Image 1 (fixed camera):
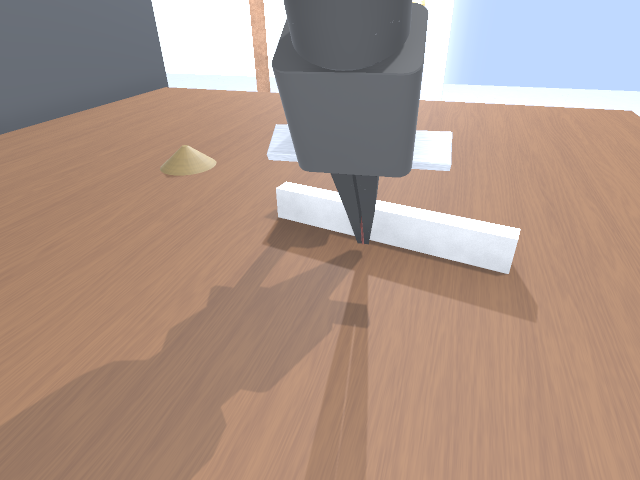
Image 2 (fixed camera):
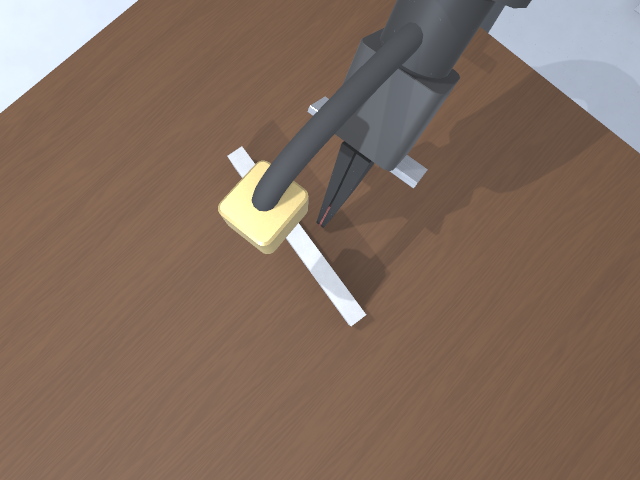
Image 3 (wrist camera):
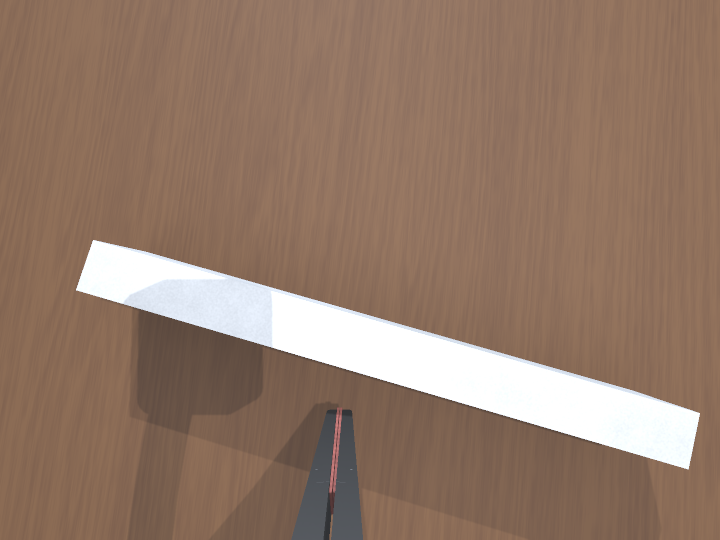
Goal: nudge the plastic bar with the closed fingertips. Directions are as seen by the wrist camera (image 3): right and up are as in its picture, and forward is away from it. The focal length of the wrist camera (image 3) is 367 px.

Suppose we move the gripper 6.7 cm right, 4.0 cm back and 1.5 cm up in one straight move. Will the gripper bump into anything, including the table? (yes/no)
no
